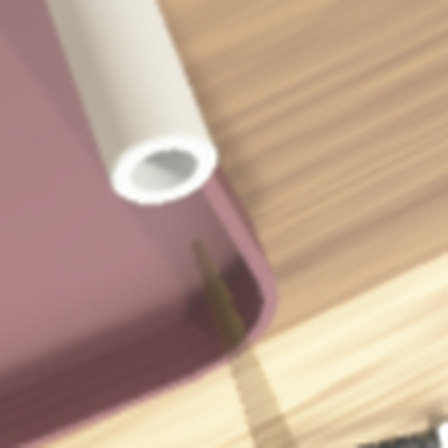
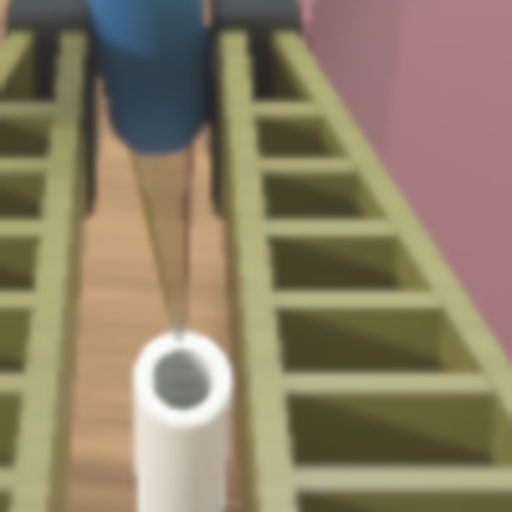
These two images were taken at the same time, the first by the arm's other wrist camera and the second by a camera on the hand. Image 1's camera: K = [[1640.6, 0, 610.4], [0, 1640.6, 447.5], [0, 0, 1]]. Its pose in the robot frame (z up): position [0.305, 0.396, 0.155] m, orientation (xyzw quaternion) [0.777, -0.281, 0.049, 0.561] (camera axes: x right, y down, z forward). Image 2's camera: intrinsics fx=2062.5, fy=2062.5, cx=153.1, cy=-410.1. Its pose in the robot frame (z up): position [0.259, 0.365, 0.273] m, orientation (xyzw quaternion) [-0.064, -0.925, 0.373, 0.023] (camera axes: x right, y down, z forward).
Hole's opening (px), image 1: (164, 170)
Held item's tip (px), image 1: (197, 243)
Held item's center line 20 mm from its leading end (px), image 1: (261, 409)
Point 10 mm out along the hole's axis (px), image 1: (195, 253)
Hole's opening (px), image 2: (182, 378)
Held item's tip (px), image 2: (179, 339)
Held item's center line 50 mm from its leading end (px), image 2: (160, 131)
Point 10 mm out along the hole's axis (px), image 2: (182, 338)
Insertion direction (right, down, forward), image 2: [0.00, 0.69, 0.72]
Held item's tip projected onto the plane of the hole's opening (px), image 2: (178, 375)
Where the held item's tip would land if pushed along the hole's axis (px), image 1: (170, 170)
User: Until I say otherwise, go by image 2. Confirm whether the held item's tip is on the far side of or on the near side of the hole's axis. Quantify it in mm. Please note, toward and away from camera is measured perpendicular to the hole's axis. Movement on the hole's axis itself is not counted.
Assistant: Far side, 0.4 mm
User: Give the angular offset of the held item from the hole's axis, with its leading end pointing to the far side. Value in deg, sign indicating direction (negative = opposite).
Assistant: +4.7
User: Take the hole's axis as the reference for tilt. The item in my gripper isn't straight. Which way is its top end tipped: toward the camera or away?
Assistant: Toward the camera.
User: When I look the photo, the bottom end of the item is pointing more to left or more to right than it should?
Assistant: right
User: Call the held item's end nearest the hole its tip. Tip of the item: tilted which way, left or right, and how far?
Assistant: 2.1° to the right
